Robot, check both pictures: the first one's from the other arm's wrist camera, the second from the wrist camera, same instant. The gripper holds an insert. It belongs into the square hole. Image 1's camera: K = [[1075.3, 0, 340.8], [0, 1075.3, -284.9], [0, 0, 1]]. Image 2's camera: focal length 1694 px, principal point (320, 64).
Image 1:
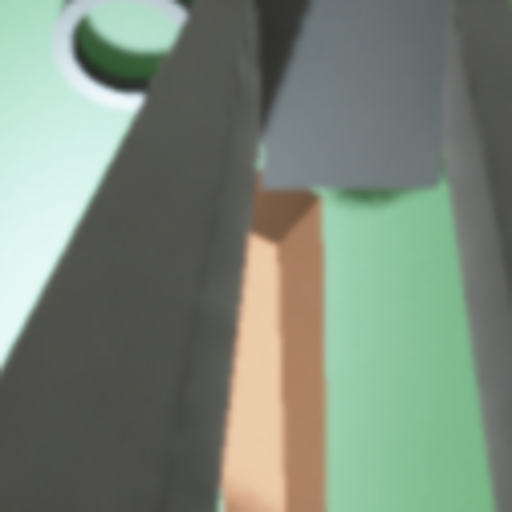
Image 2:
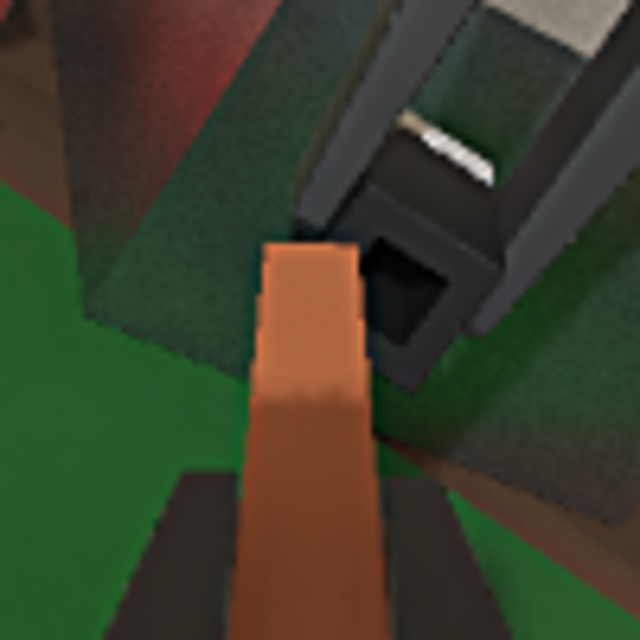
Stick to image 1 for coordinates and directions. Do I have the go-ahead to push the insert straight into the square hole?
Not yet. Swing the insert's back end 5.1° farther from the camera, pivoting on its tip. Turn it 31.9° clockwise, as seen from its back end. Shift the insert 8.6 mm right and 0.6 mm closer to the camera. Then push it straight in.
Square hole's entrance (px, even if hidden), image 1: (350, 129)
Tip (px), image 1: (267, 205)
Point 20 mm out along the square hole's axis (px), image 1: (349, 280)
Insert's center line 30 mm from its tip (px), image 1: (274, 432)
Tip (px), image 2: (310, 287)
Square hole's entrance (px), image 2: (390, 292)
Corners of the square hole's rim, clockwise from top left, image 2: (378, 234), (451, 281), (402, 348), (329, 302)
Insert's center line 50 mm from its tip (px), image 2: (308, 544)
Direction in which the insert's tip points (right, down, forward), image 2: [0.00, -0.20, 0.98]
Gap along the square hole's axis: 9.9 mm
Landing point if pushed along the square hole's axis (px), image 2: (316, 248)
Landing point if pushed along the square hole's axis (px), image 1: (264, 128)

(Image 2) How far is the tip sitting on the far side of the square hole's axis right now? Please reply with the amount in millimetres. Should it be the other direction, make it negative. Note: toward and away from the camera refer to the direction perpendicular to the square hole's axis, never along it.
-4.0
